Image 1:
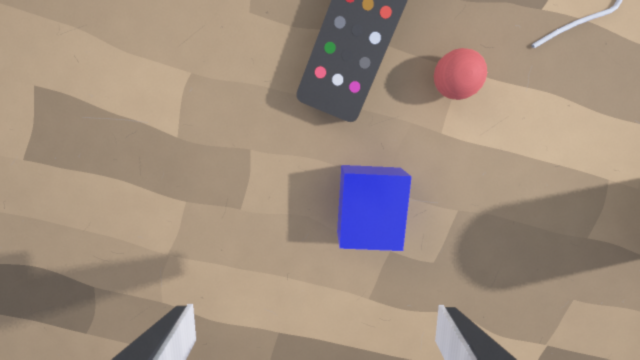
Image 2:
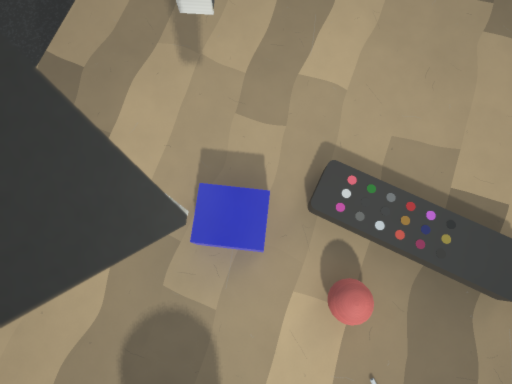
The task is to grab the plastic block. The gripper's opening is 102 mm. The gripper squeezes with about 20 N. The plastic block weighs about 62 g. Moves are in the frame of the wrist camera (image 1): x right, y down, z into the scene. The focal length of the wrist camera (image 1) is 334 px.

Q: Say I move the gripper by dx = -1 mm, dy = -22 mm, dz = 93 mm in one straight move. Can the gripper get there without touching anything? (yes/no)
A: no
